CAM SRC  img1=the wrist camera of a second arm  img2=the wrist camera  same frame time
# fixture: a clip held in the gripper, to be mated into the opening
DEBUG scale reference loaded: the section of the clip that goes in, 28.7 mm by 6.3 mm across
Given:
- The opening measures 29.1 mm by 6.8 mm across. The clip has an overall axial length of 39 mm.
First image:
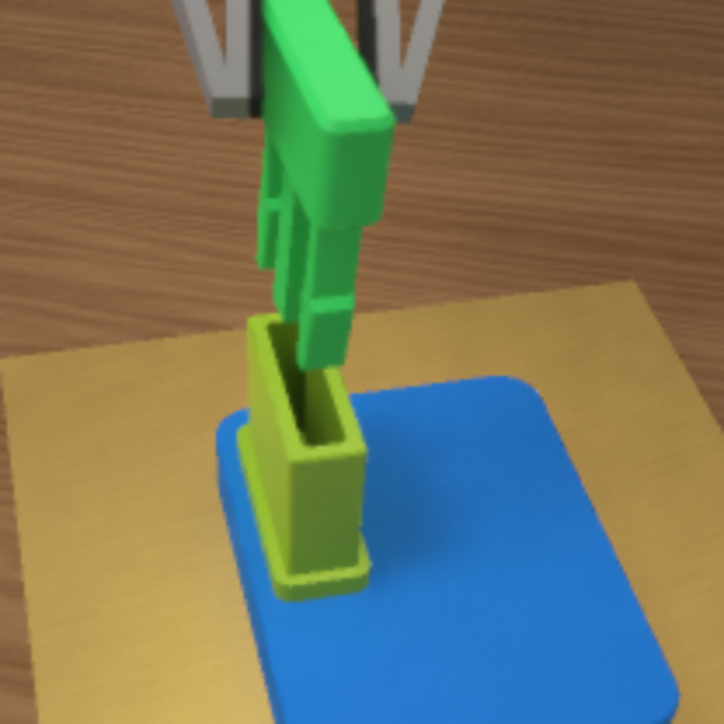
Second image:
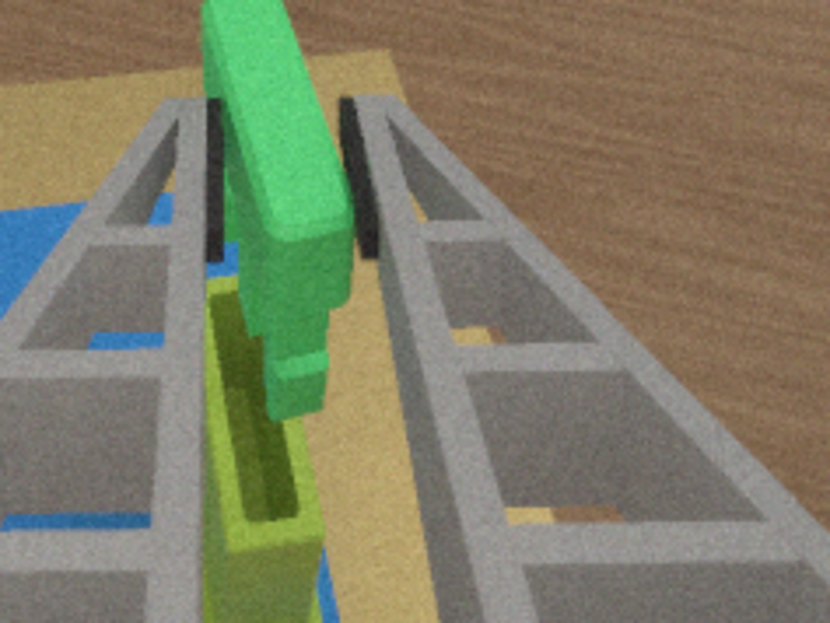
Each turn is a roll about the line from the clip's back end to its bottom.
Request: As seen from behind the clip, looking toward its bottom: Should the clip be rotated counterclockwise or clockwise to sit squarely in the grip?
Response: Clockwise
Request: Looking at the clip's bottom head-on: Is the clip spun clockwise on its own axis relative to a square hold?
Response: Yes
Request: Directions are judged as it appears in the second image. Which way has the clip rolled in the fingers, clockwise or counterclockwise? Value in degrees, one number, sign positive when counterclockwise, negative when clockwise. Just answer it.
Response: 12
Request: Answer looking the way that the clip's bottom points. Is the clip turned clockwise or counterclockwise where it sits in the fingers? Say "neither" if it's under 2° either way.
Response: Counterclockwise
